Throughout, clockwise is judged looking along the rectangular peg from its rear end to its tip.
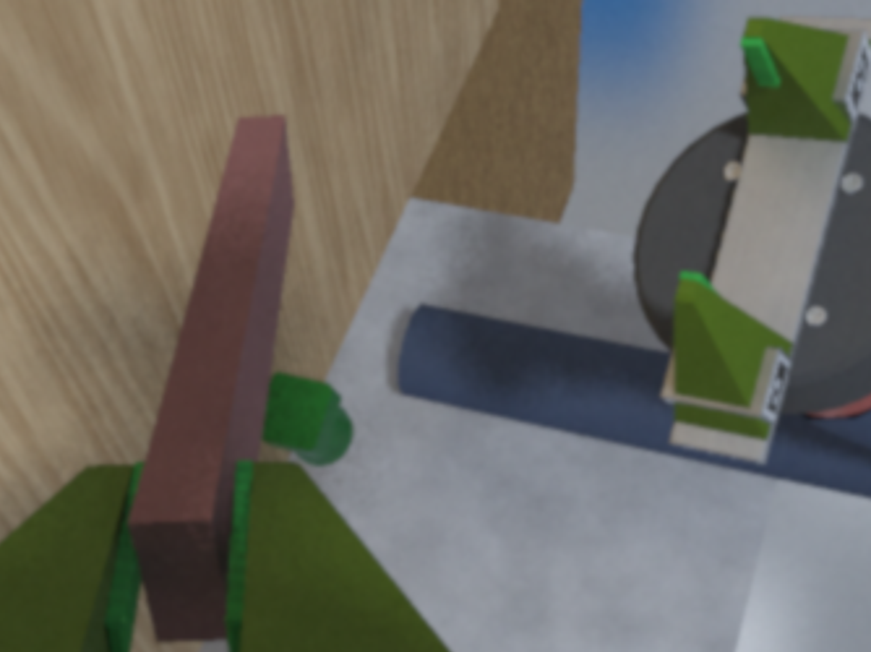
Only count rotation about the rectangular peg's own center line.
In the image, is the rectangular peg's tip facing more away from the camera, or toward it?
Away

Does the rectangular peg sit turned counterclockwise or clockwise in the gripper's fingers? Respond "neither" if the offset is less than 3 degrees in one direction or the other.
Counterclockwise

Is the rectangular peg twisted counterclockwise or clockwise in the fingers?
Counterclockwise
